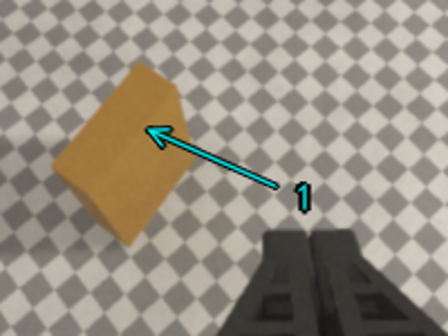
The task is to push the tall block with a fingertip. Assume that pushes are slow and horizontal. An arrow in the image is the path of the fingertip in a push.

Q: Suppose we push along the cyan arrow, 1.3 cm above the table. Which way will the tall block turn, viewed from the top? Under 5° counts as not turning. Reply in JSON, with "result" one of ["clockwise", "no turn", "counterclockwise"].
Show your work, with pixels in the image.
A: The push goes from (275, 186) to (149, 130).
In the image, it goes mostly left.
The center of mass is at (133, 162). Projected to the push's height, it's at (144, 183).
The push's line passes above the center of mass.
Pushing left, above the center of mass, turns it counterclockwise.
Answer: {"result": "counterclockwise"}
